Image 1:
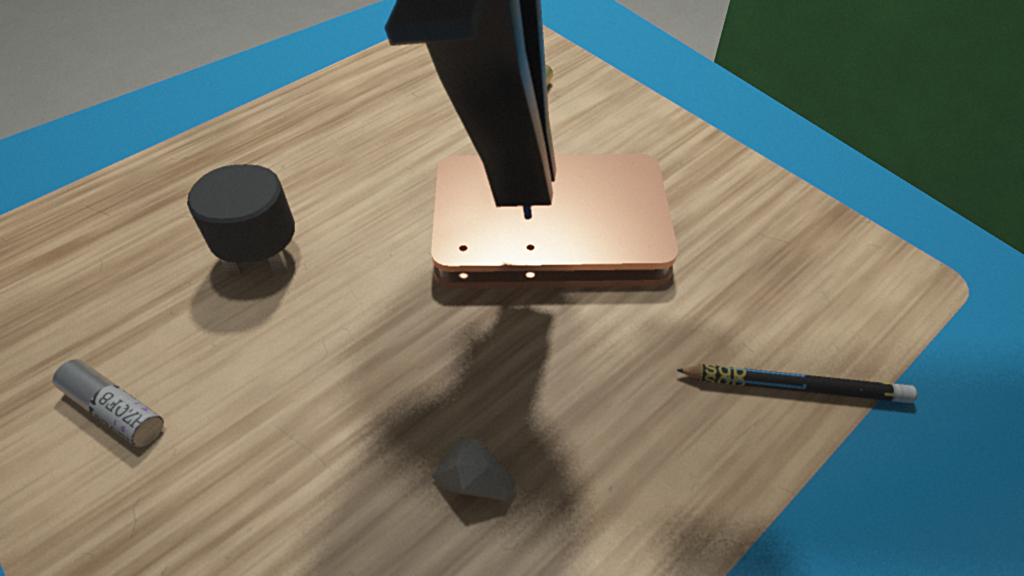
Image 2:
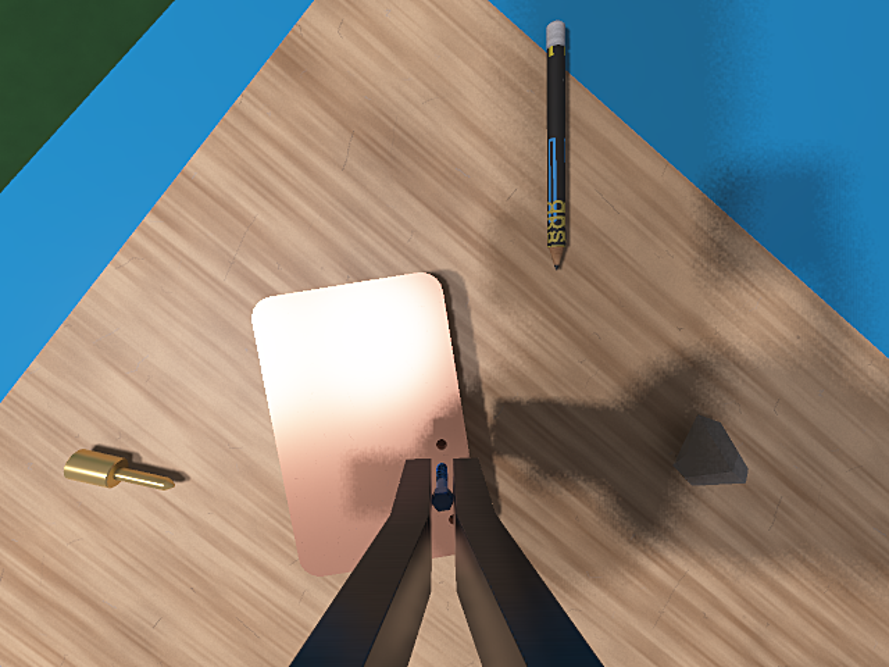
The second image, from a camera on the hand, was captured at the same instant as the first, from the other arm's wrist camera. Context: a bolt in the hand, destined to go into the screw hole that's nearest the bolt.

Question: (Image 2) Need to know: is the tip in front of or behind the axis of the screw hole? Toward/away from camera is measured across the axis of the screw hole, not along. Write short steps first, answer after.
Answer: Image 2: tip at [441, 467], screw hole at [441, 444]
Image 1: tip at [528, 217], screw hole at [530, 247]
Let g be the gap along the axis, d the offset away from image 2's camera, and s the offset to the right in image 2
s ≈ -0.1 mm
In image 2 it looks 7.9 mm out along the axis: 0.32 g + 0.95 d = 7.9
In image 1 it looks 13.5 mm out along the axis: 0.66 g + 0.07 d - 0.75 s = 13.5
Solving: g = 20.2 mm, d = 1.5 mm
So: Behind
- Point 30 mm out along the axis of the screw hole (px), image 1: [532, 201]
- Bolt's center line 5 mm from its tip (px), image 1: [527, 209]
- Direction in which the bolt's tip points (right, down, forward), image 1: [0.10, 0.63, 0.77]
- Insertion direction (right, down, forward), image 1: [0.00, 0.62, 0.78]
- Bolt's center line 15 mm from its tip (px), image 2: [442, 490]
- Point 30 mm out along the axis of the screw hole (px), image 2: [442, 474]
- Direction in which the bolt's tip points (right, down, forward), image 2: [-0.02, -0.18, 0.98]
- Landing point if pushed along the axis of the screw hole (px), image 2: [441, 448]
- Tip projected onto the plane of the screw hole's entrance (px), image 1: [527, 247]
